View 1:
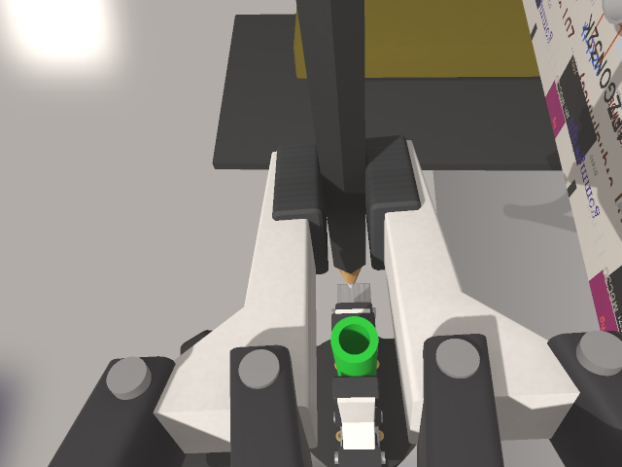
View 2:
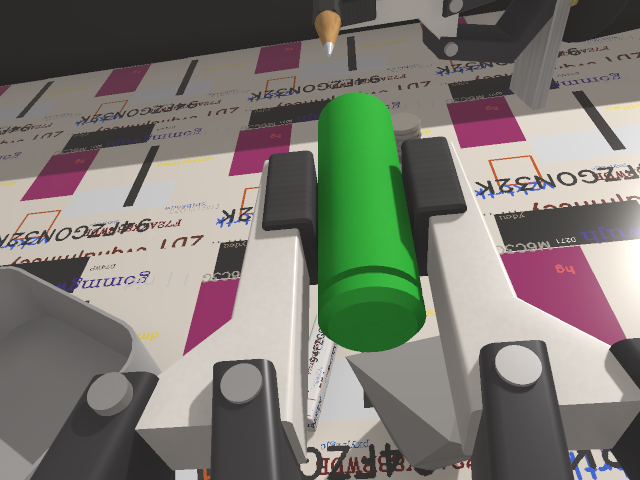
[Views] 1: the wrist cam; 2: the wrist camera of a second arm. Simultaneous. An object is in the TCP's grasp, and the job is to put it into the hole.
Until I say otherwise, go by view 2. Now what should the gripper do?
Shift the object 0.005 m right. Then guide it straight in.

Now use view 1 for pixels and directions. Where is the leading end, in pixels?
(351, 286)

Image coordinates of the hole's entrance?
(354, 339)

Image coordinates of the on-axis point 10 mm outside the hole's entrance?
(353, 329)

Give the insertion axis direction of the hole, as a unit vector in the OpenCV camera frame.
[0.10, 0.47, 0.88]

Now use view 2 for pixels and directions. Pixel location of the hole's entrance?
(354, 125)

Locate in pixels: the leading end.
(328, 55)

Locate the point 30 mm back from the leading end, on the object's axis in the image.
(327, 5)

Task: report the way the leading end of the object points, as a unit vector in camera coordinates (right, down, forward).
[0.00, 0.72, -0.69]

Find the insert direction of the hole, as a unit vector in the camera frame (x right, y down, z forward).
[0.00, 0.72, -0.69]

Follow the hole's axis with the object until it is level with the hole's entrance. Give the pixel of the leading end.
(331, 128)

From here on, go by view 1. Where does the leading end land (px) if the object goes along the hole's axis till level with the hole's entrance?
(354, 324)

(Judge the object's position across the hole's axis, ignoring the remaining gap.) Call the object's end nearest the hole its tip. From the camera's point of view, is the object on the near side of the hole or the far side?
The far side.

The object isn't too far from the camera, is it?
Yes, it is.
